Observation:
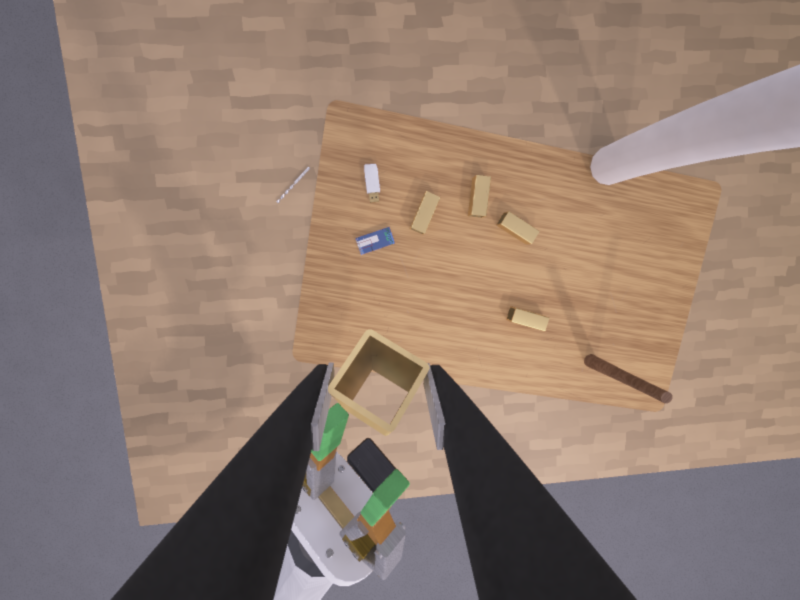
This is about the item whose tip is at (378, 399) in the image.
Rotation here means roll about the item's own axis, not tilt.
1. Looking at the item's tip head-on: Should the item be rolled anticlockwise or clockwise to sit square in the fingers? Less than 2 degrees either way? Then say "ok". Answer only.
clockwise

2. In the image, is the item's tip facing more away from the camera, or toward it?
away

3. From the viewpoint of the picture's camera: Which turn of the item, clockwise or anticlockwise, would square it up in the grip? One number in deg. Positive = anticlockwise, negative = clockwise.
+32

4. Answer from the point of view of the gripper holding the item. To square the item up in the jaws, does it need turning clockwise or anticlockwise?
anticlockwise
